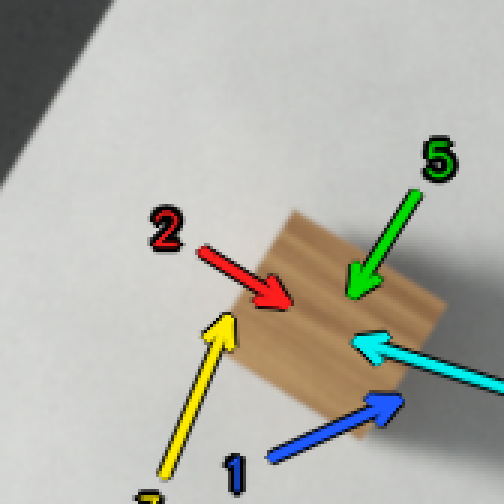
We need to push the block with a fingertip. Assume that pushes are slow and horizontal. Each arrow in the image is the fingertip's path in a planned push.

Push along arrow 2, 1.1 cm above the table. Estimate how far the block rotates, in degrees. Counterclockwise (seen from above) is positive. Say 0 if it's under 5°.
0
